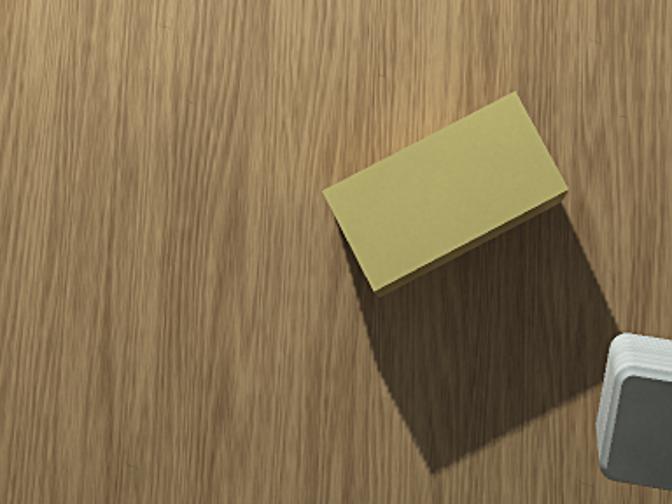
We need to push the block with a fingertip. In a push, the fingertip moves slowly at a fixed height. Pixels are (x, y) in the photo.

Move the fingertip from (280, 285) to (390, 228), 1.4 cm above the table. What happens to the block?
It slides along with almost no turn.
